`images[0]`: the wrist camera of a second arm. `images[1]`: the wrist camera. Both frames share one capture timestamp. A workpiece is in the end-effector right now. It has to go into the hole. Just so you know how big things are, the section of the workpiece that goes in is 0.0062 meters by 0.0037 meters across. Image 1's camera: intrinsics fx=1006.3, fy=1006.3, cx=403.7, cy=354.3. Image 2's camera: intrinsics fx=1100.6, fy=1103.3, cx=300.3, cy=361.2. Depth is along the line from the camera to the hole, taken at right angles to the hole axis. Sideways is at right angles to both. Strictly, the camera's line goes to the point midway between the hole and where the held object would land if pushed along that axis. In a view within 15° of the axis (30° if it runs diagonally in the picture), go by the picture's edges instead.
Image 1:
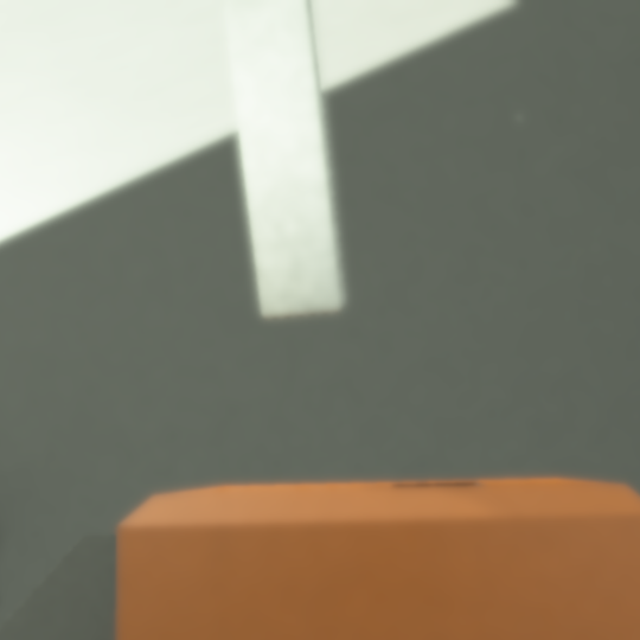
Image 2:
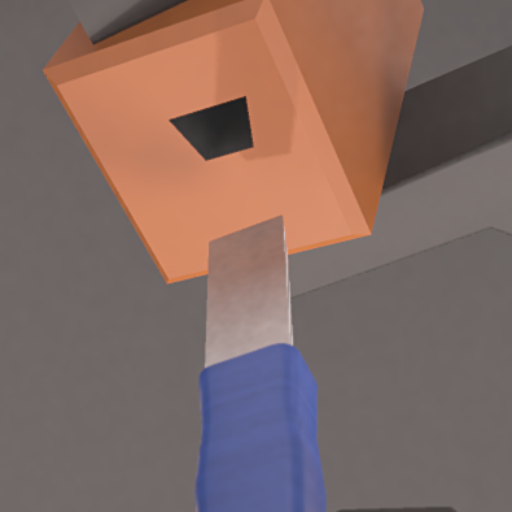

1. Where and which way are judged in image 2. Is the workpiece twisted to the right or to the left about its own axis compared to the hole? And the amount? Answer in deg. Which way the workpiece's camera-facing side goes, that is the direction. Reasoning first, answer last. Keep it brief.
Across its tip, its midline runs from [219, 257] to [291, 231]
Matched to the hole, that would run from [220, 258] to [290, 231]
So it's rolled about 1° to the right
Final answer: right, 1°

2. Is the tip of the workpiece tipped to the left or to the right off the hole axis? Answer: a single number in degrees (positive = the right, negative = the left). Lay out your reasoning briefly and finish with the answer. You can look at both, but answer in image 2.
Tip at [255, 244]
20 mm back along its center line: [259, 427]
If it were straight, that would be at [190, 423]
The difference has a component of 64.7 px to the right
At about 15.39 px/mm, that's 64.7 / 15.39 = 4.2 mm
Its tail end leans asin(4.2 / 20) = 12° that way, so its tip points to the left
Final answer: -12

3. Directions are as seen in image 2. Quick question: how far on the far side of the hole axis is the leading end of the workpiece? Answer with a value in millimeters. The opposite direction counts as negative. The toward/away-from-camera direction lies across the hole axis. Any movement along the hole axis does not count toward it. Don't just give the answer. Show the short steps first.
Image 2: tip at [255, 244], hole at [218, 131]
Image 1: tip at [305, 312], hole at [436, 485]
Let g be the gap along the axis, d the offset away from image 2's camera, and s the offset to the right in image 2
s ≈ 6.2 mm
In image 2 it looks 6.6 mm out along the axis: 0.55 g + 0.83 d - 0.05 s = 6.6
In image 1 it looks 8.4 mm out along the axis: 1.0 g + 0.02 d - 0.02 s = 8.4
Solving: g = 8.5 mm, d = 2.7 mm
Final answer: 2.7
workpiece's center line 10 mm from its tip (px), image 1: [280, 101]
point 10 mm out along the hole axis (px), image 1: [431, 287]
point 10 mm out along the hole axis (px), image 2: [186, 198]
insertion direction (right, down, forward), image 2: [0.18, -0.66, 0.73]
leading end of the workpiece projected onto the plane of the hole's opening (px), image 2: [276, 186]
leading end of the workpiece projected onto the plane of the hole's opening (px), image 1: [308, 489]

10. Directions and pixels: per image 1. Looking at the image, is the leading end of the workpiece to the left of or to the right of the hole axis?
left

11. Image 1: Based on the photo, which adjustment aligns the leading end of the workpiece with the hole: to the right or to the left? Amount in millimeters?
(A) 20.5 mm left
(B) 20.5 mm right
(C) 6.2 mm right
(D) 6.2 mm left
C
